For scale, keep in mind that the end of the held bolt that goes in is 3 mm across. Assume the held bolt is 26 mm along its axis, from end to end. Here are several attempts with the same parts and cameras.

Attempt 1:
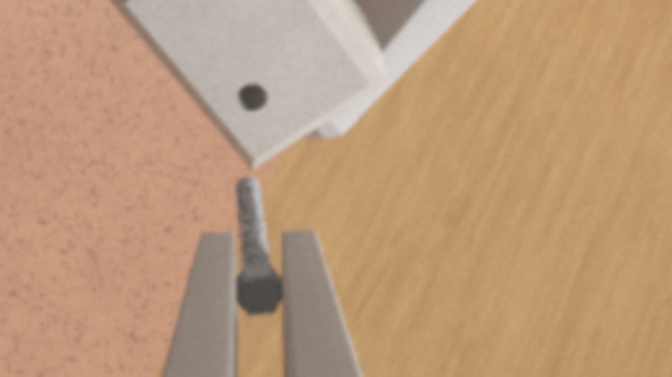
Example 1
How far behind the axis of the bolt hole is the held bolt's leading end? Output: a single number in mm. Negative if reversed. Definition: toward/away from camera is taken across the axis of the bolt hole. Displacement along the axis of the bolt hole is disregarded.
3.1
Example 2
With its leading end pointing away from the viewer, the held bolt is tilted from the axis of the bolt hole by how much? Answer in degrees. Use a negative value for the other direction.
4
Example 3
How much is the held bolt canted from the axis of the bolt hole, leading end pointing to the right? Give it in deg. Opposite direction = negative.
-1
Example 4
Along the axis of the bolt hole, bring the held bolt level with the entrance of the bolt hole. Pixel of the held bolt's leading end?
(243, 119)

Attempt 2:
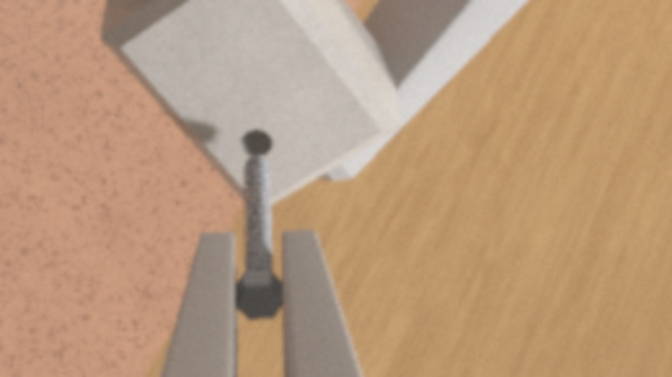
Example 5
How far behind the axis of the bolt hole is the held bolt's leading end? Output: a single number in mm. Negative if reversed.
0.0
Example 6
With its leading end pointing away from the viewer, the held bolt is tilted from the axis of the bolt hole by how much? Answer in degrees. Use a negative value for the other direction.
0
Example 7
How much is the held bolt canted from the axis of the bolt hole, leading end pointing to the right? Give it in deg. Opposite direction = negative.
0
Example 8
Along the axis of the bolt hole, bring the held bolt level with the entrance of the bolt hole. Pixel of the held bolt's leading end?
(256, 143)
